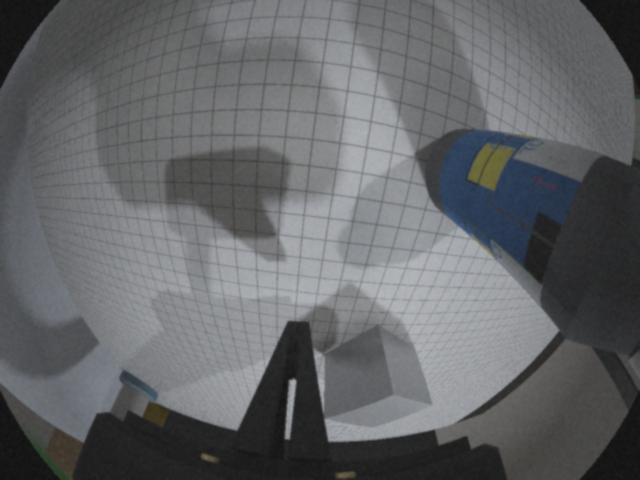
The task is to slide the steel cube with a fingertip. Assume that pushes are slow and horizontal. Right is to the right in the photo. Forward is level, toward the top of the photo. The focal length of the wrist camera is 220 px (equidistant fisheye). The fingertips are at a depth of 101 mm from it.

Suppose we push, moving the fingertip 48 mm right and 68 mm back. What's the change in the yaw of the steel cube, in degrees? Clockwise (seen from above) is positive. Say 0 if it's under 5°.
0

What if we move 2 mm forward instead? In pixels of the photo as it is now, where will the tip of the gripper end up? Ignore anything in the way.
(298, 322)
